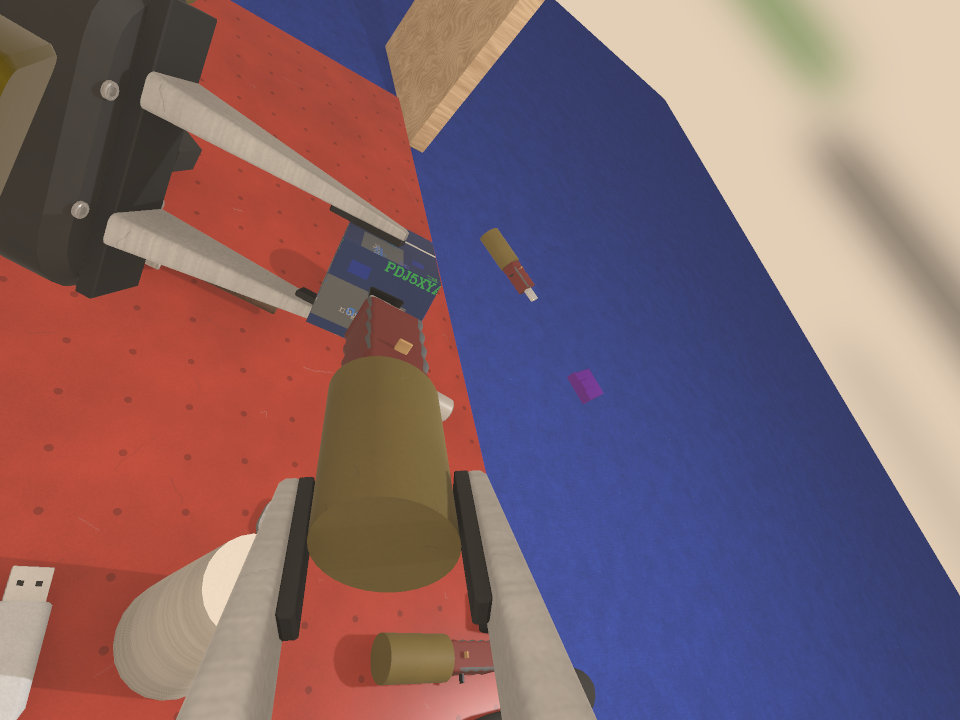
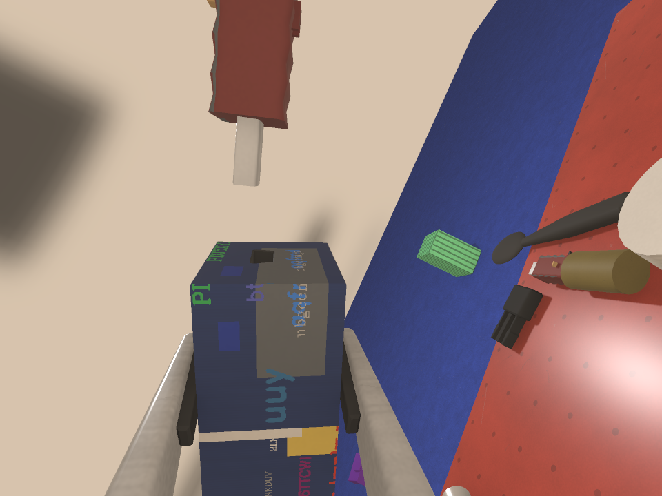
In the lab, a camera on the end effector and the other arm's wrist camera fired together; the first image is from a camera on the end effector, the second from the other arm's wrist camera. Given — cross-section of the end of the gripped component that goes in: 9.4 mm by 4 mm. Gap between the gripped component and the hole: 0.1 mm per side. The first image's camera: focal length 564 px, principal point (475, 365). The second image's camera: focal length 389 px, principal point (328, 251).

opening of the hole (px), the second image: (262, 256)
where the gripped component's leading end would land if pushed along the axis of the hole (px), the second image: (248, 257)
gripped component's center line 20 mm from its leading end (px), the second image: (254, 76)
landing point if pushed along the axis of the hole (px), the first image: (385, 290)
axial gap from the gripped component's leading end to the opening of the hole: 14.8 mm
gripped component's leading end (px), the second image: (247, 184)

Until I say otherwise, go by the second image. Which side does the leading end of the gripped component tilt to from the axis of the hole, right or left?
left
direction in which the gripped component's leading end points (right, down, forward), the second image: [-0.11, 0.98, 0.19]

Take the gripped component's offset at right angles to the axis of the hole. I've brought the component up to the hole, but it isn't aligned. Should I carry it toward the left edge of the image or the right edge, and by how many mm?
The right edge, 3.0 mm
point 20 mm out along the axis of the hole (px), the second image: (262, 157)
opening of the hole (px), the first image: (384, 301)

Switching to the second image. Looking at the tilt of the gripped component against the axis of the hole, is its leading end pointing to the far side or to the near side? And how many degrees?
near side, 4°

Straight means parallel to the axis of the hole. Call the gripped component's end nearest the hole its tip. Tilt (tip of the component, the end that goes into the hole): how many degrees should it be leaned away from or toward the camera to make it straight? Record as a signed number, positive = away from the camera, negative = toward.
4°

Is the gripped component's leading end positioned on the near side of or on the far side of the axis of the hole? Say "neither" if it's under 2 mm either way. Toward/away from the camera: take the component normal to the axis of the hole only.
neither

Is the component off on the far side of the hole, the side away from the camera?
No
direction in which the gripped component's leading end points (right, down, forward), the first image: [-0.14, -0.52, 0.84]
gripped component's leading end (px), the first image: (383, 308)
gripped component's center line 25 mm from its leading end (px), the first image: (384, 359)
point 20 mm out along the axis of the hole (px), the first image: (382, 327)

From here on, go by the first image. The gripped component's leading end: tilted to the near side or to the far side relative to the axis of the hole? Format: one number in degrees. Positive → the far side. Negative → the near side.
-6

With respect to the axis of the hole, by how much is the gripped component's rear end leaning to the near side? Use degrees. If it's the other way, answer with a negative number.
-6
